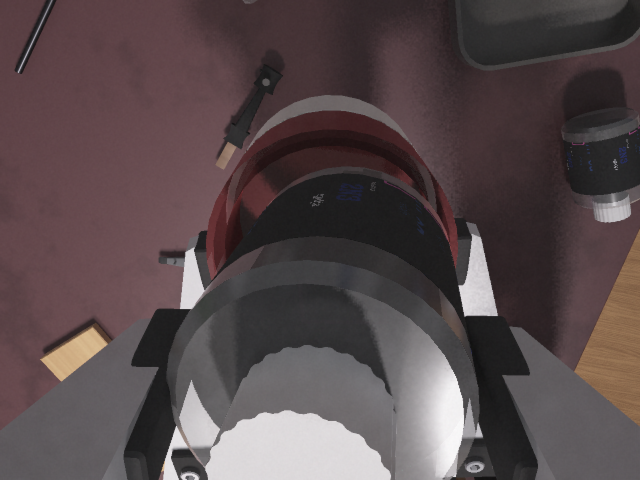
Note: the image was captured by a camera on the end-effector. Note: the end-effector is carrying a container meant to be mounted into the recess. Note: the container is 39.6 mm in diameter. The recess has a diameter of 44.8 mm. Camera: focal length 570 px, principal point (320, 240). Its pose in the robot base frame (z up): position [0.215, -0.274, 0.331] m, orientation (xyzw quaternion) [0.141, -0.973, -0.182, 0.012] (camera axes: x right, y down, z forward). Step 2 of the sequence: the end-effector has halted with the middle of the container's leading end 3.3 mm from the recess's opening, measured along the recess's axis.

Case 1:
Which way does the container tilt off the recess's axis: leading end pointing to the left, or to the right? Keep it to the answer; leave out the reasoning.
Right
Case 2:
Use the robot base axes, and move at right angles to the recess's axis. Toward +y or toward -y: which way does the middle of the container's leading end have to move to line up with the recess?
+y
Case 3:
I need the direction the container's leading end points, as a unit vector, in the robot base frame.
[-0.10, -0.04, -0.99]
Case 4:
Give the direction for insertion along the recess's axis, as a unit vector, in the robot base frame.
[0.02, 0.00, -1.00]
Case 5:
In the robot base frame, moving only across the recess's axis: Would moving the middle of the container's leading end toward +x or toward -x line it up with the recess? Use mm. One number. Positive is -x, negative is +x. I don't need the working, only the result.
-3.5
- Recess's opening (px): (331, 255)
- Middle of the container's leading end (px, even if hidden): (350, 260)
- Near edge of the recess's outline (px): (325, 148)
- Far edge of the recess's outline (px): (337, 348)
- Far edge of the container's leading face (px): (353, 337)
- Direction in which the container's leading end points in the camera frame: [0.14, -0.36, 0.92]
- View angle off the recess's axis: 23°
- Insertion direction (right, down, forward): [0.01, -0.36, 0.93]
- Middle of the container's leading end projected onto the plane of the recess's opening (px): (349, 254)
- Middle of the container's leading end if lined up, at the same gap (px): (331, 261)
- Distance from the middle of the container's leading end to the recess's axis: 3.7 mm
